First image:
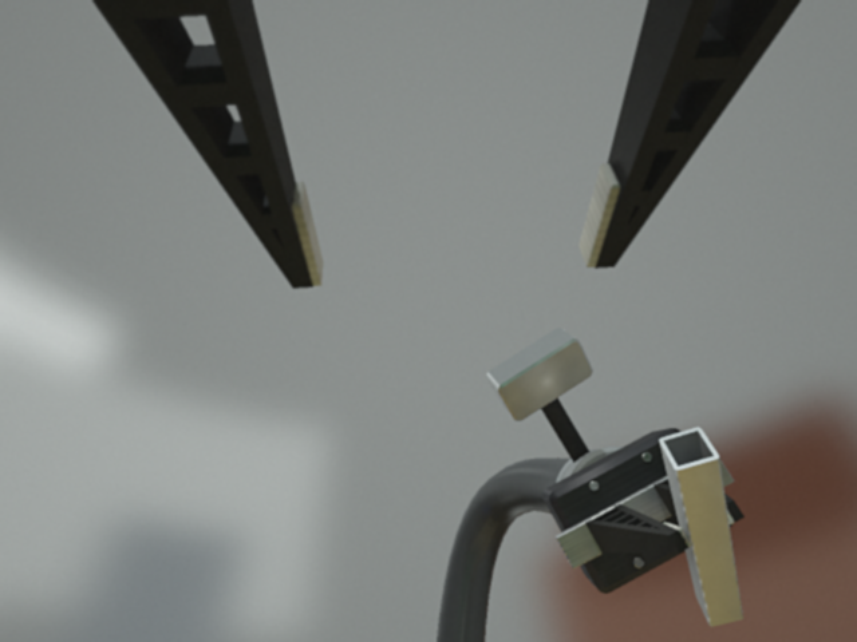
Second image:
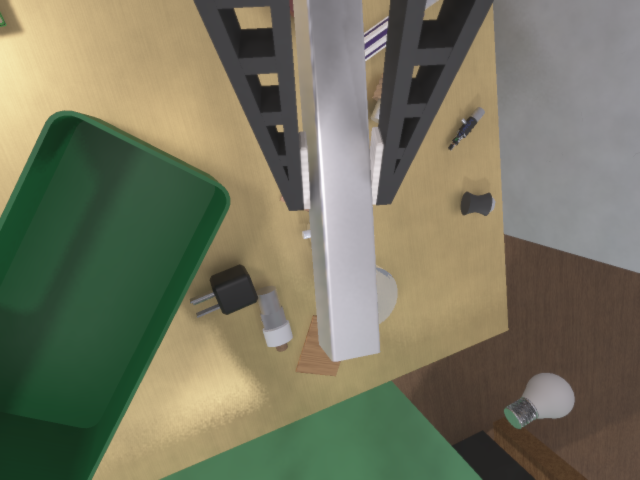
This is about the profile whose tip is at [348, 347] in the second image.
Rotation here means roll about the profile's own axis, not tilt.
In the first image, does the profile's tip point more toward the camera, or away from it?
Toward

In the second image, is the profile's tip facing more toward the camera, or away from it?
Away

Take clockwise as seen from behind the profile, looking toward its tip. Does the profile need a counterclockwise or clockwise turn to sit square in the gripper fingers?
Clockwise
